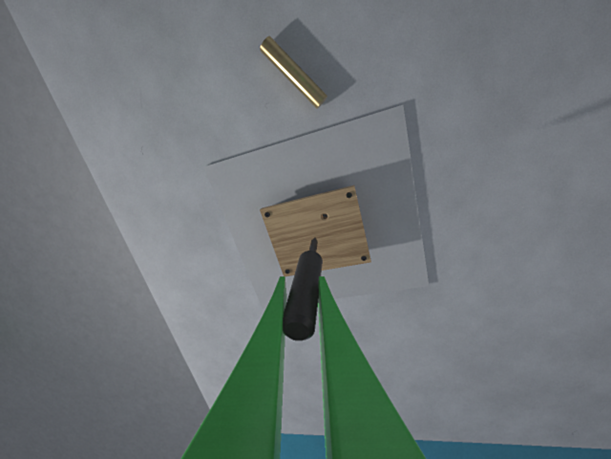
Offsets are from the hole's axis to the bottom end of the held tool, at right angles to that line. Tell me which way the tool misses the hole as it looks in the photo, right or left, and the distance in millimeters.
Left, 2 millimeters

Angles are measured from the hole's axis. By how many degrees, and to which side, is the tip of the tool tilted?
3° to the left

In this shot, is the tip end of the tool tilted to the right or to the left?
It's tilted to the left.
